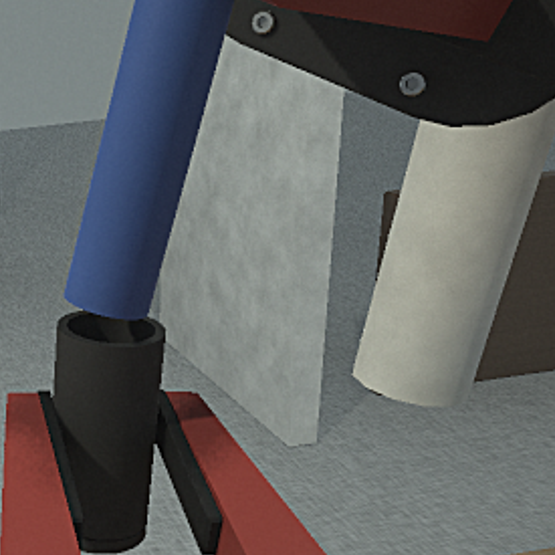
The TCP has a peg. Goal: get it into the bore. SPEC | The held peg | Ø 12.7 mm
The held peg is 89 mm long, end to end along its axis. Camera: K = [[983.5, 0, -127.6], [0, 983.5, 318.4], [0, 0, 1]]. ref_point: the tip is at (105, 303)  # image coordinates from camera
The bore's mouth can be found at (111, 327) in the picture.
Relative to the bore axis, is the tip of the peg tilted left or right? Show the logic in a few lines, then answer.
Tip at (105, 303)
30 mm back along its center line: (157, 102)
If it were straight, that would be at (121, 99)
The difference has a component of 36.9 px right
At about 7.46 px/mm, that's 36.9 / 7.46 = 4.9 mm
Its rear end leans asin(4.9 / 30) = 9° that way, so its tip points left
Answer: left
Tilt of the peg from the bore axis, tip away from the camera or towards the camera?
towards
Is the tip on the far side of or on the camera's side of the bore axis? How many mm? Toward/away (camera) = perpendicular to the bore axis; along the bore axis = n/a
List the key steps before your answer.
Tip at (105, 303), bore at (111, 327)
Gap along the axis ≈ 4.7 mm
Pushed straight in, it lands at (103, 333)
Its miss has a component of 6.8 px towards the camera
Scale that way ≈ 2.33 px/mm
Offset = 6.8 / 2.33 = 2.9 mm
Answer: 2.9 mm to the camera's side
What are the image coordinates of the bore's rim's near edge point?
(109, 342)
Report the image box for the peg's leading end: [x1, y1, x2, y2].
[63, 289, 148, 319]
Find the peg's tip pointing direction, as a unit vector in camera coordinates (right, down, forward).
[-0.16, 0.93, 0.33]
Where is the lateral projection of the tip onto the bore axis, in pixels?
(113, 298)
